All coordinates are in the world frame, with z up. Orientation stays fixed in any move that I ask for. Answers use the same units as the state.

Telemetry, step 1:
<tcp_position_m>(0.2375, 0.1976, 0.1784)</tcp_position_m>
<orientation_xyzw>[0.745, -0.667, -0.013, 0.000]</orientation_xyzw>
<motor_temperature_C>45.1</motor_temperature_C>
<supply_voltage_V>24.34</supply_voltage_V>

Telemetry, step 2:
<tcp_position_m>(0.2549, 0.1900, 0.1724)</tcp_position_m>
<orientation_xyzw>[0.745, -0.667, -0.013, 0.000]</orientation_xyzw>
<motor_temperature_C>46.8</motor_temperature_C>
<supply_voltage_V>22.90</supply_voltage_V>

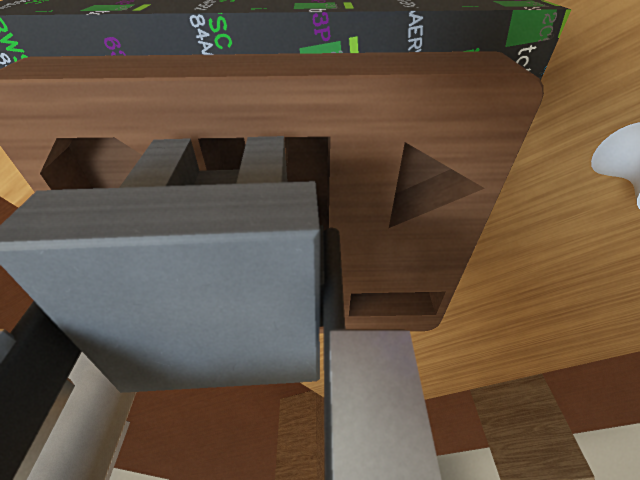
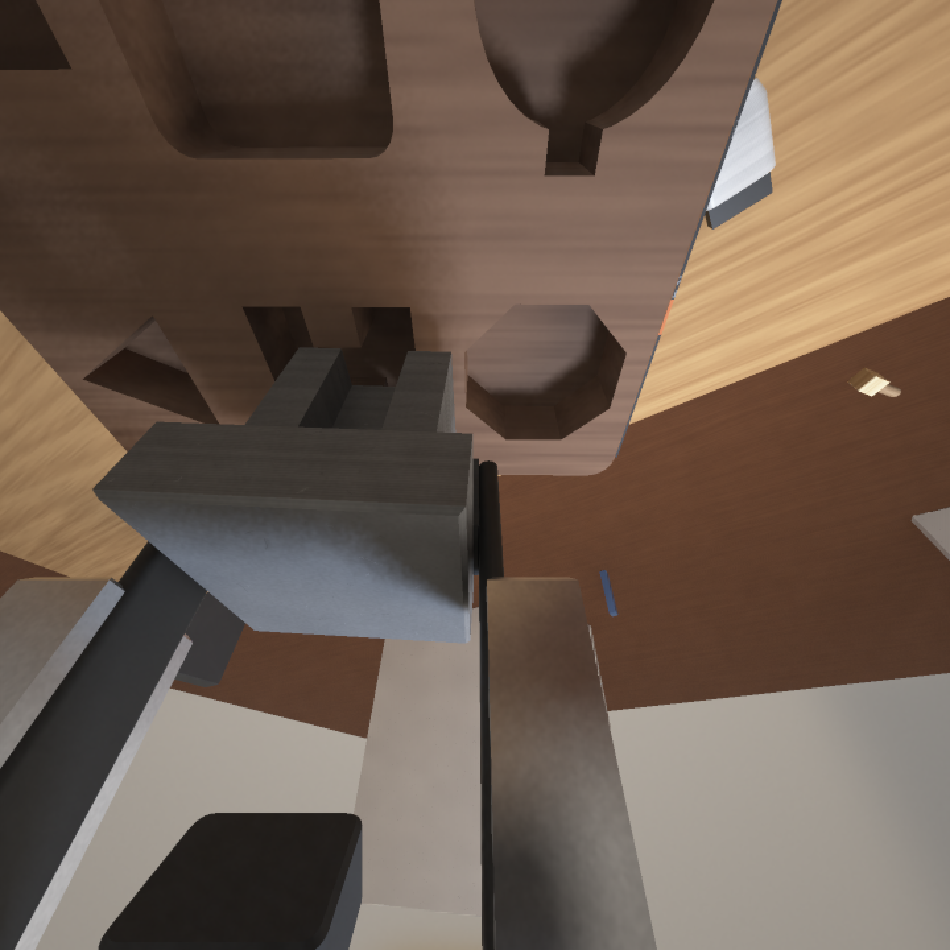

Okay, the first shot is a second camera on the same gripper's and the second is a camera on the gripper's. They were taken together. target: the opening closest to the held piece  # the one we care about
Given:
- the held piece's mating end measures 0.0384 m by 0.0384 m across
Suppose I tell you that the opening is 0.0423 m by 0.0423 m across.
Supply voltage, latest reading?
22.90 V

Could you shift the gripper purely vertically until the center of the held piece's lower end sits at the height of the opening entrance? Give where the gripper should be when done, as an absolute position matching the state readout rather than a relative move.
(0.2549, 0.1900, 0.1653)

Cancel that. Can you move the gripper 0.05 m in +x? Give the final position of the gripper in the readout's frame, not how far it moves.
(0.3049, 0.1900, 0.1724)
